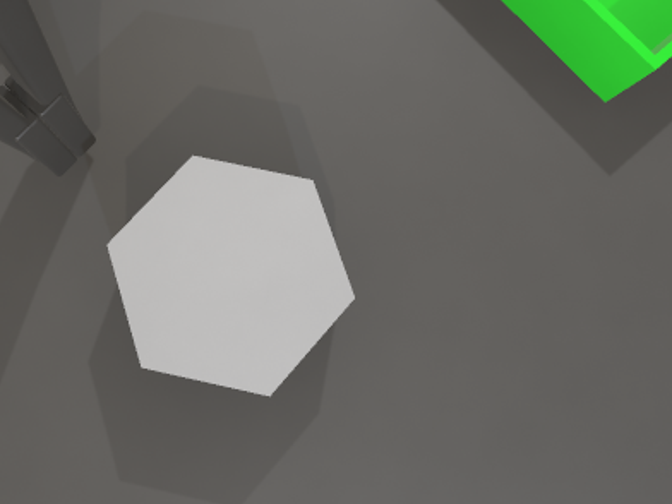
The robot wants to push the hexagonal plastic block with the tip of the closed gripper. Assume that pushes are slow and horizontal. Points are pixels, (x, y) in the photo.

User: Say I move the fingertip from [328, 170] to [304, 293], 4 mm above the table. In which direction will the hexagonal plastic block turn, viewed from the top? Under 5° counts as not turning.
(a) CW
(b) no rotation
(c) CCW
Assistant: a
